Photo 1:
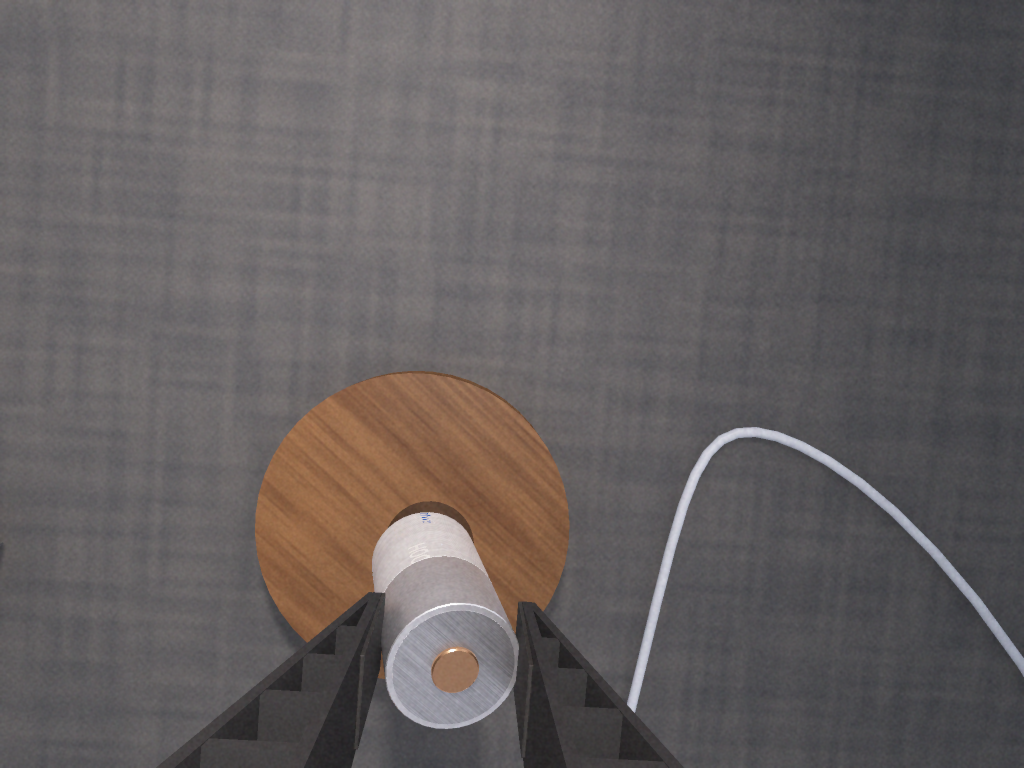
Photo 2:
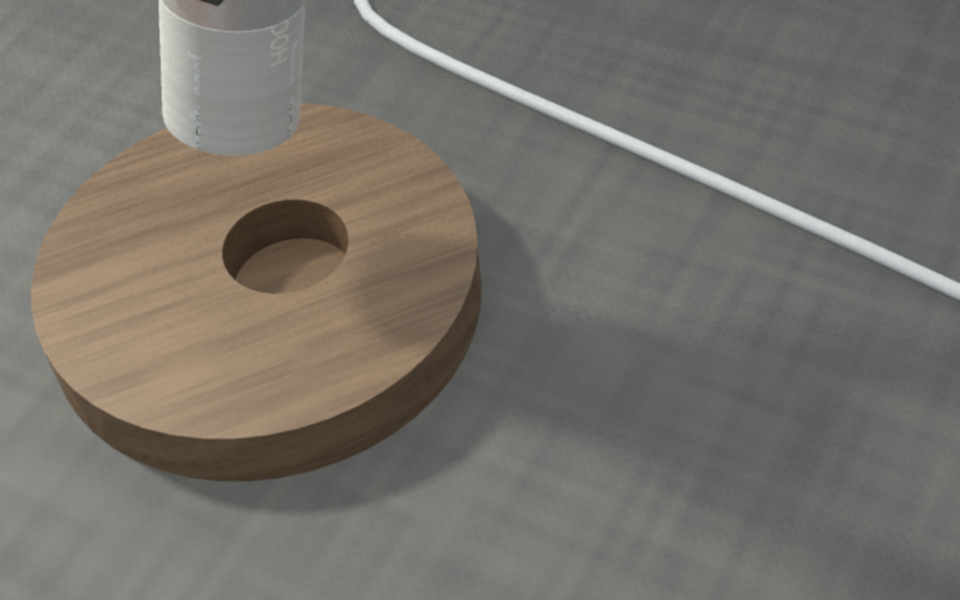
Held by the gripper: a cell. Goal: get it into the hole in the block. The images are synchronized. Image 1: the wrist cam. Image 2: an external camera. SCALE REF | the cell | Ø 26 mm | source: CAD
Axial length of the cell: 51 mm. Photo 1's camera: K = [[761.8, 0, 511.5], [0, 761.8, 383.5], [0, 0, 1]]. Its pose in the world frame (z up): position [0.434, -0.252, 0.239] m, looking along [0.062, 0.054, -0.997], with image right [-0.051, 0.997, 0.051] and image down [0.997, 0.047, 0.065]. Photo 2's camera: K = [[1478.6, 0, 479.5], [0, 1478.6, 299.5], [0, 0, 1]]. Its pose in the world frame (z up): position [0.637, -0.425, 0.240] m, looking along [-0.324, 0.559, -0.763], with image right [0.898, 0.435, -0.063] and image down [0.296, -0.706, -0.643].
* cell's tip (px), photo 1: [424, 560]
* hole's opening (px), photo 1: [429, 545]
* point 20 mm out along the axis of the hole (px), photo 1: [424, 565]
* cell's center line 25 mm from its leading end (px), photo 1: [437, 606]
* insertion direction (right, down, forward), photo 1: [-0.05, -0.06, 1.00]
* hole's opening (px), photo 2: [285, 245]
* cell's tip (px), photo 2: [231, 115]
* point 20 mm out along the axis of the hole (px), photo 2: [268, 177]
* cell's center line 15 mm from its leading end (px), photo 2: [232, 49]
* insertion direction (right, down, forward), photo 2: [0.06, 0.64, 0.76]
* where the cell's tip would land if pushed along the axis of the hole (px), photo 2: [263, 236]
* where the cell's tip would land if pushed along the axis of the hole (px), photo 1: [431, 526]

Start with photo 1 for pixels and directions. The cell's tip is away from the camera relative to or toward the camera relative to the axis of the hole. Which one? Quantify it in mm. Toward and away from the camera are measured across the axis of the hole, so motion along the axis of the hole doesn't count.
toward, 5.7 mm

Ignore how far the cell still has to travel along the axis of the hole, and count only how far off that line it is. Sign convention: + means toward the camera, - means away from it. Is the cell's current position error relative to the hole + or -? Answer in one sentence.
The error is +.

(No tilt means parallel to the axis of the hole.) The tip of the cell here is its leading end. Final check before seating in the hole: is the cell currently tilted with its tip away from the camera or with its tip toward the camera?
It is tilted with its tip 5° toward the camera.

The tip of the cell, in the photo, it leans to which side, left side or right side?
left

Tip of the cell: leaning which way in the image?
Left
